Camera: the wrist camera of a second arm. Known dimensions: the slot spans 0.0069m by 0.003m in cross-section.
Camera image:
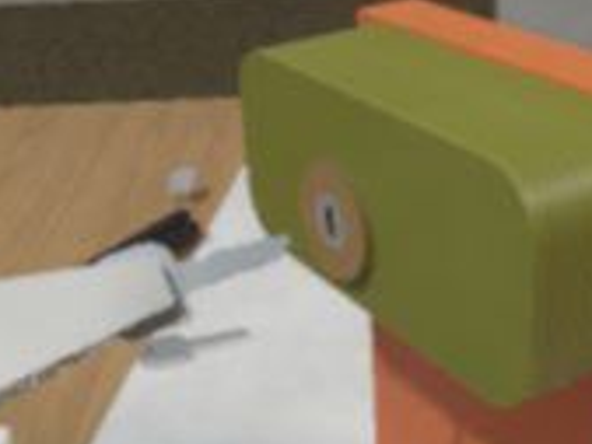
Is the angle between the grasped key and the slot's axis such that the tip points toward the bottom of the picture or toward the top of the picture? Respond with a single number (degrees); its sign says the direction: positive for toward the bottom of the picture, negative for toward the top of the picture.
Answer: -2.7
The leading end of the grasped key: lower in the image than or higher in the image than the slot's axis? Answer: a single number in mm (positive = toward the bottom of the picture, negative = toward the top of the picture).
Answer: 1.0
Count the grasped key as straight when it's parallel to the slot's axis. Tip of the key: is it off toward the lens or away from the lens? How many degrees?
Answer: Toward the lens, 17.1°
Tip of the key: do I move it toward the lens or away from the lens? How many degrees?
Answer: Away from the lens, 17.1°
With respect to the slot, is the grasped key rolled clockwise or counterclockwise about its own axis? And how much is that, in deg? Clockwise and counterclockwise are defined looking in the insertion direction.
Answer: Hard to tell from this view: probably between 26.0 deg counterclockwise and 79.0 deg counterclockwise. A closer look or another angle would help.
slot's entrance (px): (330, 221)
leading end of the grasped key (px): (287, 239)
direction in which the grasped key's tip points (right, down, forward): [0.93, -0.33, 0.14]
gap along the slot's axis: 10.6 mm
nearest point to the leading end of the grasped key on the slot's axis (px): (287, 234)
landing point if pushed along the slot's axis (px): (330, 226)
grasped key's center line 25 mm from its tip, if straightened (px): (180, 272)
